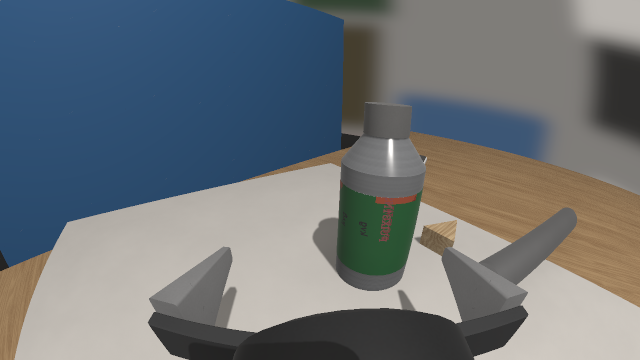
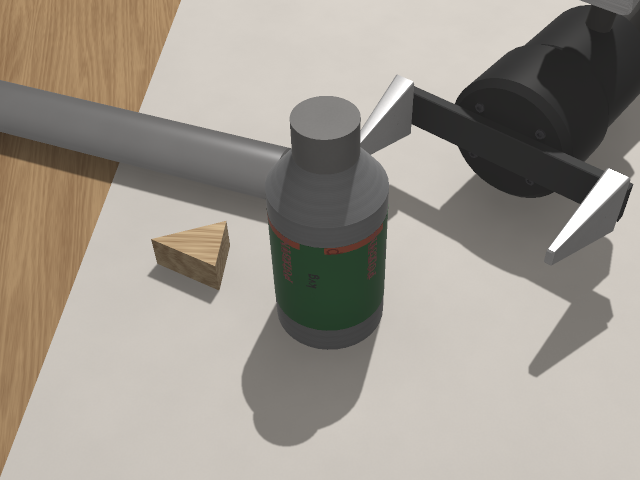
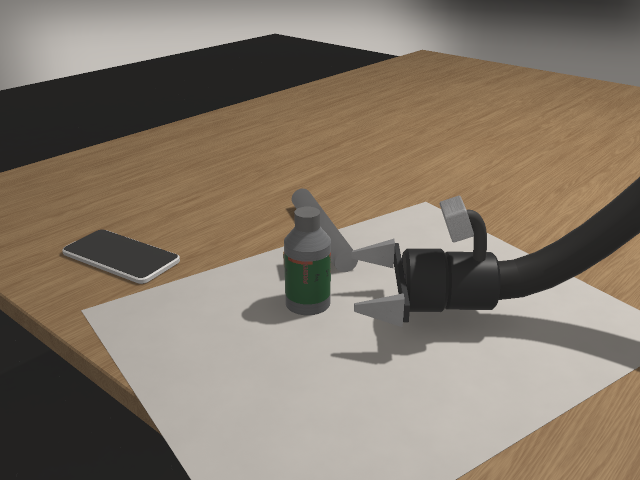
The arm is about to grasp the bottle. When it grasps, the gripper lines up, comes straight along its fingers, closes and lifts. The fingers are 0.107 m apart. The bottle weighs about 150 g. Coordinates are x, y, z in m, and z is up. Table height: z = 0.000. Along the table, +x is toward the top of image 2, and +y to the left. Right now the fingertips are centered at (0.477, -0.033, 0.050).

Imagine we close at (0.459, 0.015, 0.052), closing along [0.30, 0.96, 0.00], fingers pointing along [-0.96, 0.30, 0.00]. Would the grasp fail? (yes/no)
no
